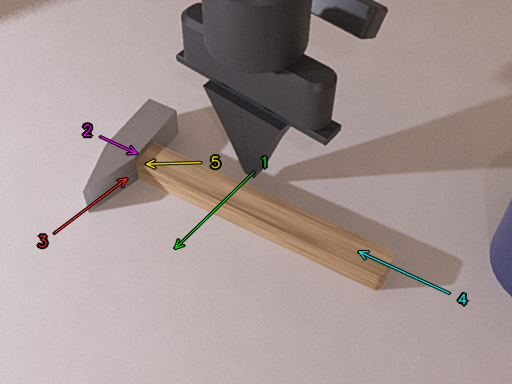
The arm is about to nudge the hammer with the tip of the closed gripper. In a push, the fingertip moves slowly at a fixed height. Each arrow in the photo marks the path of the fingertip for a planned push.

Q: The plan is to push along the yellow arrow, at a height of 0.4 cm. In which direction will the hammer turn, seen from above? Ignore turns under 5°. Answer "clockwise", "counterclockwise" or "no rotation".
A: clockwise
